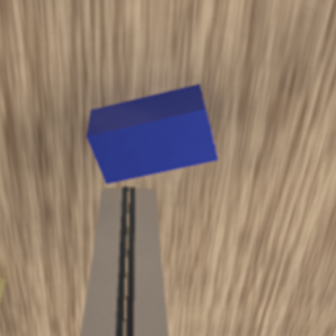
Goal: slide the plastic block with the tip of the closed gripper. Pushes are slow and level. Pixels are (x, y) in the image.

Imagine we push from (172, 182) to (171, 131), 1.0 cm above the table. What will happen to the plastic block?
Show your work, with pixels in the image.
In the image, it goes mostly up.
The center of mass is at (152, 134).
The push's line passes right of the center of mass.
Pushing up, right of the center of mass, turns it counterclockwise.
Answer: It slides, and turns counterclockwise by about 20° (seen from above).
